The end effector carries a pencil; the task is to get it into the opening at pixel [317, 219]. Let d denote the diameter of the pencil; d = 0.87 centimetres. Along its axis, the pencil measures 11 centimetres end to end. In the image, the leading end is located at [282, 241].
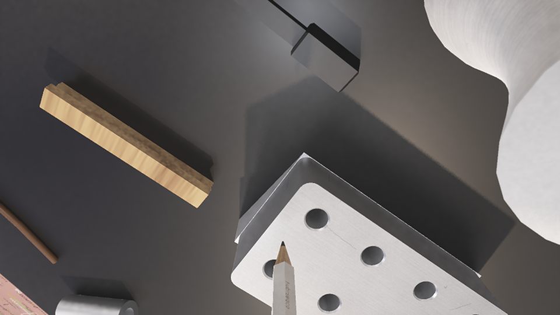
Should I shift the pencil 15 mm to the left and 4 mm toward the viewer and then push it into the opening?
Not yet. That move goes the wrong way. Shift the pencil 15 mm to the right and 4 mm toward the viewer. Then guide it straight in.
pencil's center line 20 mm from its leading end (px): [283, 270]
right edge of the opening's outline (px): [328, 218]
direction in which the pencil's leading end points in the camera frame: [0.00, -0.33, 0.95]
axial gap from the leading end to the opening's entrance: 10 mm
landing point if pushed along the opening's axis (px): [282, 230]
